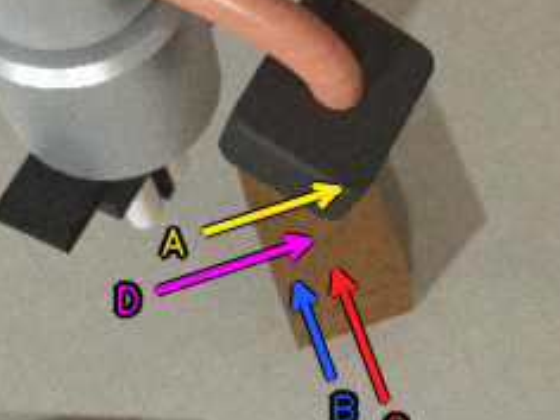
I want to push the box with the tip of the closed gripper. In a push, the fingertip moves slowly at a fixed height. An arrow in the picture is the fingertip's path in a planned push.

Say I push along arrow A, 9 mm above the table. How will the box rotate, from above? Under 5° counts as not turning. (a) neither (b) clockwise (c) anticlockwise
b
